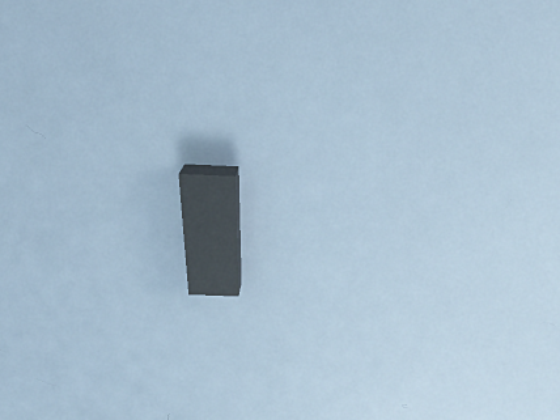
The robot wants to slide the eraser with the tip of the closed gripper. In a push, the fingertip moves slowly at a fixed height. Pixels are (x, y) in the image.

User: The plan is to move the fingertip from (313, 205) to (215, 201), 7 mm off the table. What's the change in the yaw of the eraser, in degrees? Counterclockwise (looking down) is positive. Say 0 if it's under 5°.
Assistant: 24

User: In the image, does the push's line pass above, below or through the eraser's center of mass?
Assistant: Above it

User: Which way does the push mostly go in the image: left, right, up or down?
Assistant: left
